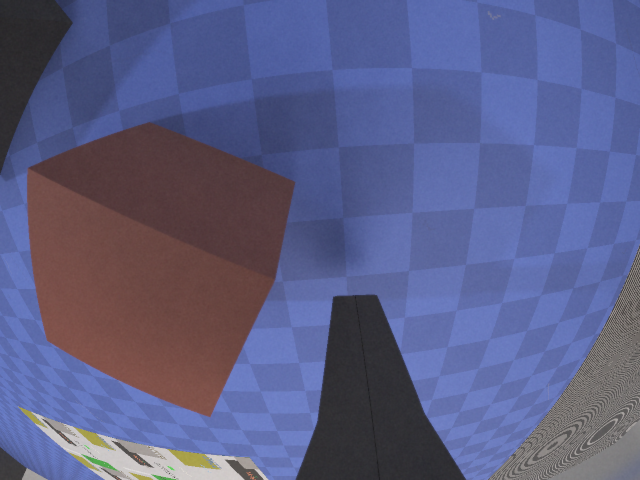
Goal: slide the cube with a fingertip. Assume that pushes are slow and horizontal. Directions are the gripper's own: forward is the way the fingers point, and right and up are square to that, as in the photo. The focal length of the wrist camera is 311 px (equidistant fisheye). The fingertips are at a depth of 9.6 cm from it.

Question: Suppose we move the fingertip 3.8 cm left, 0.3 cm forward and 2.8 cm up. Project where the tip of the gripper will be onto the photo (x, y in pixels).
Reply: [219, 223]

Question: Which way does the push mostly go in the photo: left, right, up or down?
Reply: left

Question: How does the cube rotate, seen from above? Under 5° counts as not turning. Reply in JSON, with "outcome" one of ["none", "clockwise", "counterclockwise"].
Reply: {"outcome": "counterclockwise"}

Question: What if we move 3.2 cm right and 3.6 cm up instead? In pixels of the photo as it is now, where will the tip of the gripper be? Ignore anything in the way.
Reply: [475, 196]
